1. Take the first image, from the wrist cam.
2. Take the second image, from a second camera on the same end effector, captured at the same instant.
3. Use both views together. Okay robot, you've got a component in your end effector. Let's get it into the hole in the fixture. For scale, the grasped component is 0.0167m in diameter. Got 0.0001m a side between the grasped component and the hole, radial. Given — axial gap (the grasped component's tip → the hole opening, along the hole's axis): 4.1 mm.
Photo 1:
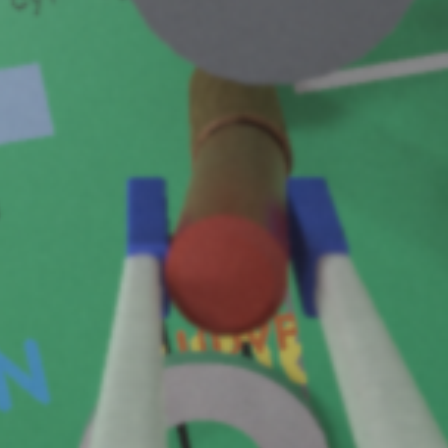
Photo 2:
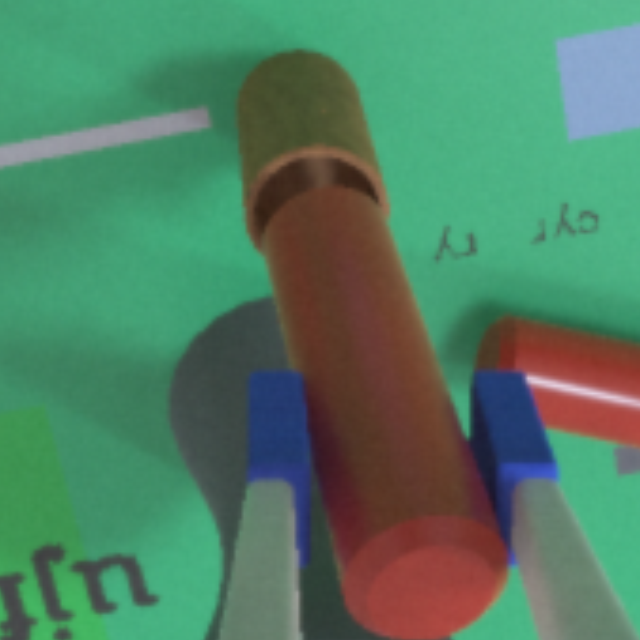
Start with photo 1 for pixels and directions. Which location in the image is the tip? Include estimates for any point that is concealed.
(240, 166)
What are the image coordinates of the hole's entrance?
(242, 161)
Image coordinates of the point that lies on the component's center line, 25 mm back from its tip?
(235, 203)
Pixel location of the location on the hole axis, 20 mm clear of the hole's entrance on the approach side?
(249, 207)
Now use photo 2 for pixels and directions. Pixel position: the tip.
(323, 231)
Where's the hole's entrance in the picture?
(317, 213)
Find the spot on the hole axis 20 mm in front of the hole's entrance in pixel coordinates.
(329, 282)
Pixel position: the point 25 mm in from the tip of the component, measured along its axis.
(359, 351)
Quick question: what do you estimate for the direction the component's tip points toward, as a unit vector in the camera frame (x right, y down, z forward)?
[-0.13, -0.48, 0.87]
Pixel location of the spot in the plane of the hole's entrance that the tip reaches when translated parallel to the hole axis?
(321, 218)
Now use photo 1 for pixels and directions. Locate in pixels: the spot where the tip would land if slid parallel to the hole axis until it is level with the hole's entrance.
(239, 158)
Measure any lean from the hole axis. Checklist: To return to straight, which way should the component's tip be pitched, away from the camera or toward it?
The tip should be pitched 10° toward the camera.
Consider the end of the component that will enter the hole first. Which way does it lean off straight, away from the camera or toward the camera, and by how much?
Away from the camera, 10°
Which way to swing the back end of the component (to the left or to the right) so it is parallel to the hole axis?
Right
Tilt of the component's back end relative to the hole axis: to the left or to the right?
Left
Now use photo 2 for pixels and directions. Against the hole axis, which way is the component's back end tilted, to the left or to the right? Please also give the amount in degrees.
4° right
